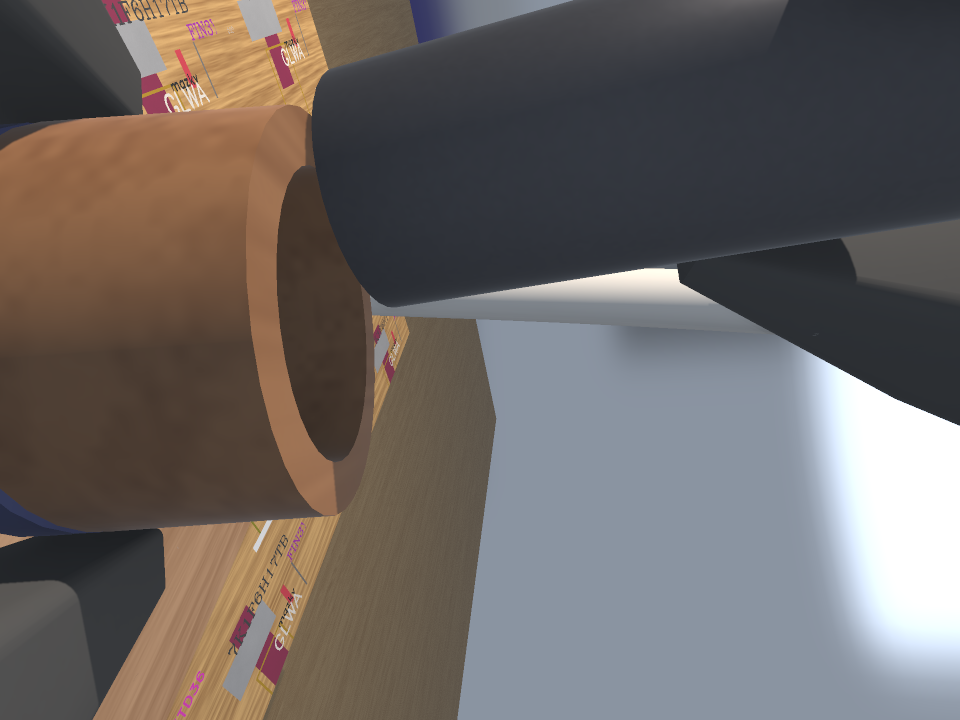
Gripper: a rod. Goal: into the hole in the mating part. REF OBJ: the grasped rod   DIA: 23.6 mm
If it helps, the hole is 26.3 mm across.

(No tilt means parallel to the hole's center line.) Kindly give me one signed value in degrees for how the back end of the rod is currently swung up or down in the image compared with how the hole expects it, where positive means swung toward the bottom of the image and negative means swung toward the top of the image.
-6°
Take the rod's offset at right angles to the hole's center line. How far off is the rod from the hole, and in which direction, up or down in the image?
11.3 mm up
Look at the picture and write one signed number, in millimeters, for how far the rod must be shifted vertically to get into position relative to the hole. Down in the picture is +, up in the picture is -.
+11.3 mm
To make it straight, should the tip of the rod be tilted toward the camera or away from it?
The tip should be tilted 13° toward the camera.
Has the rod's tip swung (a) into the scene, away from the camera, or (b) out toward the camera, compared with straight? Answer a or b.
a
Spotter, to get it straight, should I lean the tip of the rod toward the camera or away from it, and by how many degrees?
Toward the camera, 13°
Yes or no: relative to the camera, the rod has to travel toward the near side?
Yes
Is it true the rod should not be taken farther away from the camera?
Yes
